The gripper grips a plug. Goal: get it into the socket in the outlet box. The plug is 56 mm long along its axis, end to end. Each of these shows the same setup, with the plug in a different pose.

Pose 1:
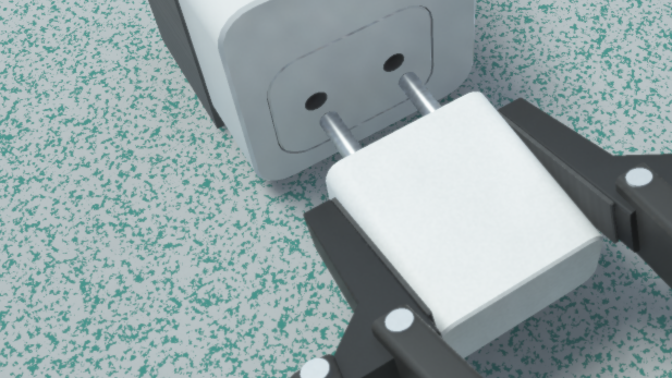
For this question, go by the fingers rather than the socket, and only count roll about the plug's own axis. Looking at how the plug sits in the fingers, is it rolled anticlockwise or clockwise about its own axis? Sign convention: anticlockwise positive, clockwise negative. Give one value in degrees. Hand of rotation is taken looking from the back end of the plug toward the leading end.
0

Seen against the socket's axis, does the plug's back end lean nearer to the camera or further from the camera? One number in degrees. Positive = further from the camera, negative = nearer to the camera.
0

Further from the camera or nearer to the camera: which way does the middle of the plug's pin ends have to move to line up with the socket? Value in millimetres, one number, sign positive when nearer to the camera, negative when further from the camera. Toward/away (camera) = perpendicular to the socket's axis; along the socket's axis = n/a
0.0
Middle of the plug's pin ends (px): (367, 97)
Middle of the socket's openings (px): (355, 81)
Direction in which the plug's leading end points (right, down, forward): [-0.54, -0.67, 0.51]

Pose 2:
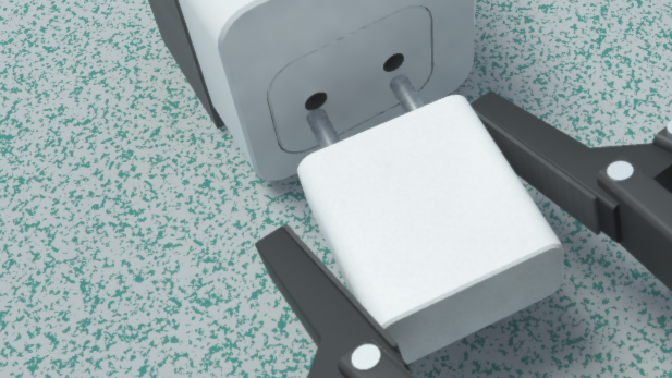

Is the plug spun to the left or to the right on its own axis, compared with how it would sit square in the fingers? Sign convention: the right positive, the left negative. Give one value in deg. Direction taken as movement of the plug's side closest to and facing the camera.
-1

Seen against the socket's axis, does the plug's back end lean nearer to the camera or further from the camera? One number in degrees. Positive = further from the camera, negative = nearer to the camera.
-7

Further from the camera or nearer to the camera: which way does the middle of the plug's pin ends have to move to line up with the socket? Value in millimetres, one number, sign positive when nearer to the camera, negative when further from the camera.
0.7
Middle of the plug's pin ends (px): (357, 97)
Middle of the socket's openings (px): (355, 81)
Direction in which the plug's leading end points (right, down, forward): [-0.43, -0.67, 0.61]

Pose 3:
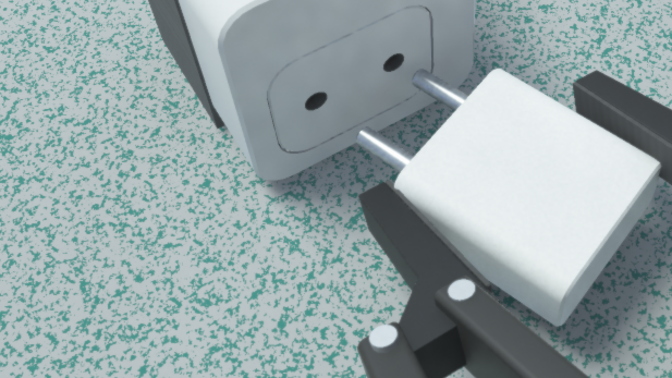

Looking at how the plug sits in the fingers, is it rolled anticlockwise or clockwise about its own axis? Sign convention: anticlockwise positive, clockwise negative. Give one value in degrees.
3

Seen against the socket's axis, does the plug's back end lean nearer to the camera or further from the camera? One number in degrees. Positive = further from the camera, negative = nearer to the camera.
7

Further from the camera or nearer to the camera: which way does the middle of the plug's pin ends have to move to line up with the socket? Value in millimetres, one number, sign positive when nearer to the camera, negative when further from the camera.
6.1
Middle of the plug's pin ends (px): (389, 104)
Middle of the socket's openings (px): (355, 81)
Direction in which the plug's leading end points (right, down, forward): [-0.80, -0.49, 0.36]

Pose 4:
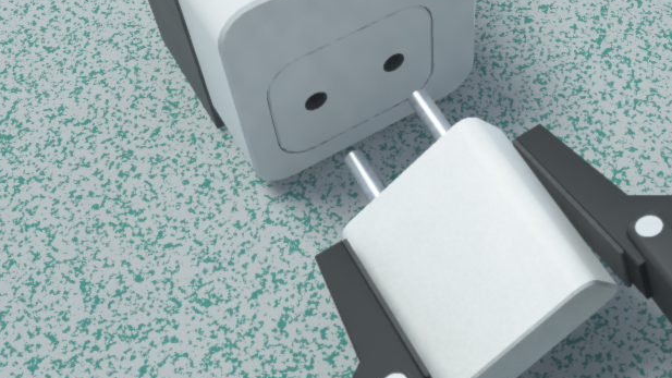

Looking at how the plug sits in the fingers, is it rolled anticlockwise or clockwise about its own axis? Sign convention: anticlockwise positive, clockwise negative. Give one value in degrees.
27

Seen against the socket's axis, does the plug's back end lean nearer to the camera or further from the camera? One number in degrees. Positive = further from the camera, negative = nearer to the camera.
1

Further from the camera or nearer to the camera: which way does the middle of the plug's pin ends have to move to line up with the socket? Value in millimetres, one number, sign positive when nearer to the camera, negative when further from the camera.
2.1
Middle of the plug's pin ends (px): (384, 125)
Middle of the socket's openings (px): (355, 81)
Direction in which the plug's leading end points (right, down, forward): [-0.51, -0.70, 0.50]

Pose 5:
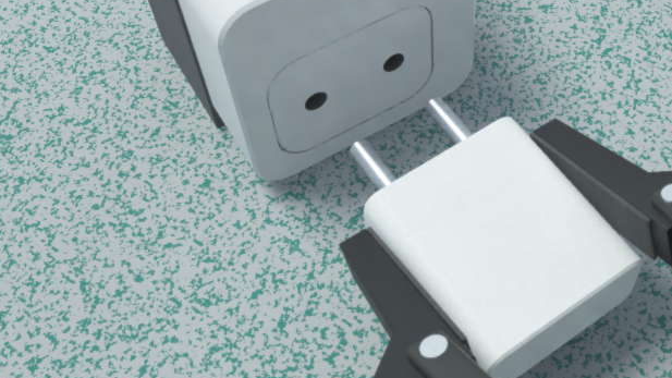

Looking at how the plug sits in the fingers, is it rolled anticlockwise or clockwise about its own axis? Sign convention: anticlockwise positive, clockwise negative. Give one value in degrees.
-3

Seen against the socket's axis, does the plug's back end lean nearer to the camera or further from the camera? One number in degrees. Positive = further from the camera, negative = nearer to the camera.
2

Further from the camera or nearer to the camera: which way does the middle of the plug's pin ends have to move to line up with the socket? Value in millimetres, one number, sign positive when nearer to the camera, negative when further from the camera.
4.4
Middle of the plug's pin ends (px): (395, 123)
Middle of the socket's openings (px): (355, 81)
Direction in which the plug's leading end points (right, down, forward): [-0.58, -0.66, 0.47]

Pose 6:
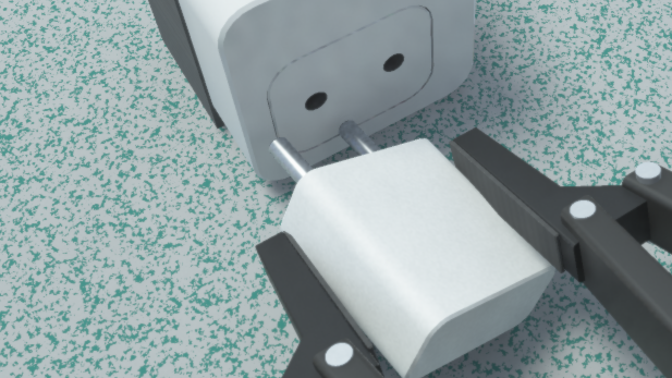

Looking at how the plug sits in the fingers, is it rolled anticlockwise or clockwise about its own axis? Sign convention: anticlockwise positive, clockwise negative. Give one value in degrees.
-29

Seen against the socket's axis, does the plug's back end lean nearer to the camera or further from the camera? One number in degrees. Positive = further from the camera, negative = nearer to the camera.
2

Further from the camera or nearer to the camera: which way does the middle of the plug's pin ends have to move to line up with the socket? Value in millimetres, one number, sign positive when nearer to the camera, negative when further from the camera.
3.4
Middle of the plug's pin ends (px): (311, 134)
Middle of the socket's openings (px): (355, 81)
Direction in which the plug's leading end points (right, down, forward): [-0.64, -0.61, 0.46]

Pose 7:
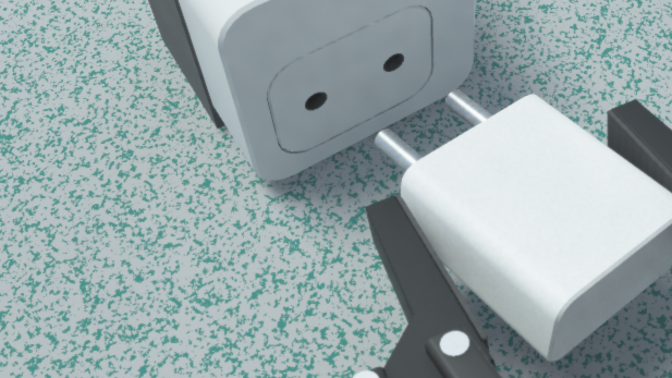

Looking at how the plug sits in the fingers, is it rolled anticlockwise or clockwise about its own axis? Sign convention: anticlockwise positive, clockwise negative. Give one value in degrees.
-8

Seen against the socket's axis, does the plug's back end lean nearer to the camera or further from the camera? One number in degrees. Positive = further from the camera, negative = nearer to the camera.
-3
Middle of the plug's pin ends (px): (417, 116)
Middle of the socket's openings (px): (355, 81)
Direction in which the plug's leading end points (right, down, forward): [-0.67, -0.52, 0.53]

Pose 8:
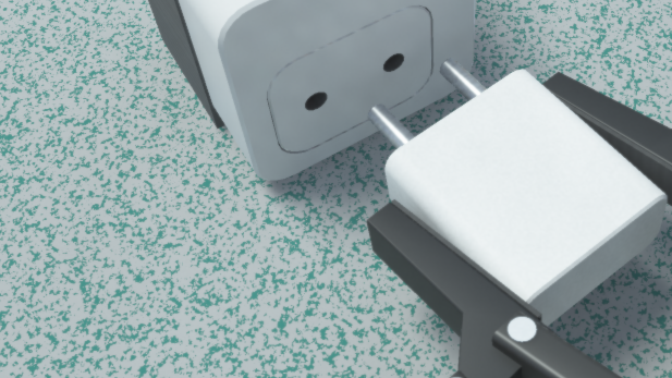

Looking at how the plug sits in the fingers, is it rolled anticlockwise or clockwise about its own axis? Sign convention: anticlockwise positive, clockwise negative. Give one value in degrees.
4

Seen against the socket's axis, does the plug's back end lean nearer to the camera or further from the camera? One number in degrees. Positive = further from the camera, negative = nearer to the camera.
0

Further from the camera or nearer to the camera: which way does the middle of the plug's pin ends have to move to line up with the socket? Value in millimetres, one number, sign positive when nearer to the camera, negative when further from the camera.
3.1
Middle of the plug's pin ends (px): (411, 87)
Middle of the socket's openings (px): (355, 81)
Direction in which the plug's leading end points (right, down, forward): [-0.62, -0.60, 0.50]
